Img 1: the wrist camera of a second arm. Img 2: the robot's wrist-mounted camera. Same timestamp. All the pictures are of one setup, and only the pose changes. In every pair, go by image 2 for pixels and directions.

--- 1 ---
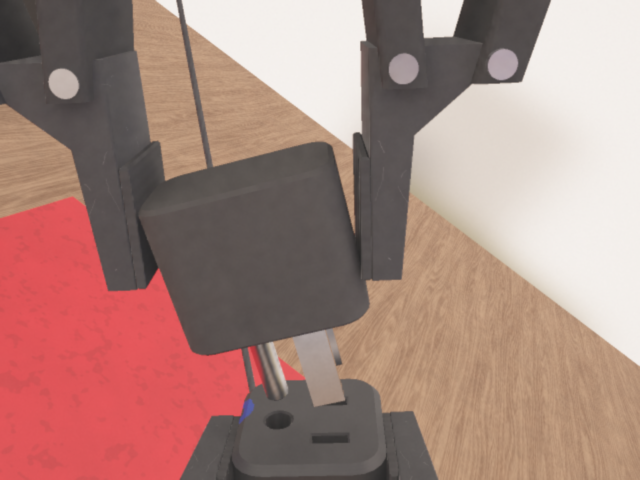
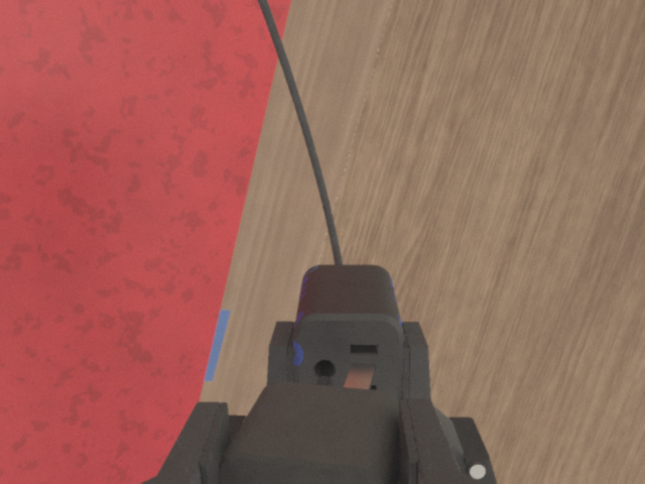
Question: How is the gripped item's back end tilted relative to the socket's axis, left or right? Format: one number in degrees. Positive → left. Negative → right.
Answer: +12
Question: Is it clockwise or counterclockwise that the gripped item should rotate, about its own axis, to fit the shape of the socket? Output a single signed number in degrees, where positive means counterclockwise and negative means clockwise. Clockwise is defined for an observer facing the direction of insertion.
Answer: -2
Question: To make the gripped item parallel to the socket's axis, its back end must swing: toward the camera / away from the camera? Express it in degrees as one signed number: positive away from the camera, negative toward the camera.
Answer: -2
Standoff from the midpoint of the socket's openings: 8 mm

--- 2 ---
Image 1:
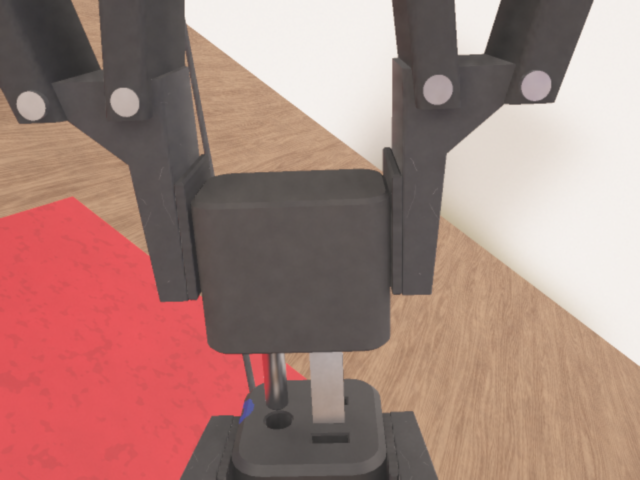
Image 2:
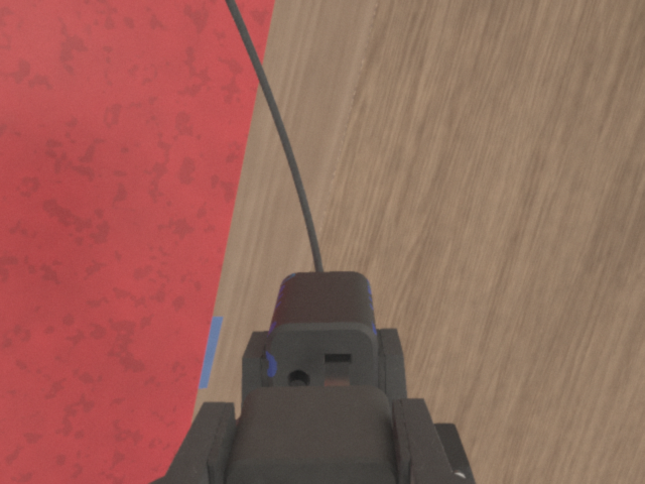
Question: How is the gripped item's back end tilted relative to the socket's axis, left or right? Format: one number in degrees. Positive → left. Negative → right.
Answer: 0
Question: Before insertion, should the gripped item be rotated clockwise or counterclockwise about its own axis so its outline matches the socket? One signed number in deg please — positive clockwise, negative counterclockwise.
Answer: 0
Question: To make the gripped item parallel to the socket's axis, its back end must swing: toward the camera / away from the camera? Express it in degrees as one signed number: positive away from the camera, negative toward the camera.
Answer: 0
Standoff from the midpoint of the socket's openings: 4 mm
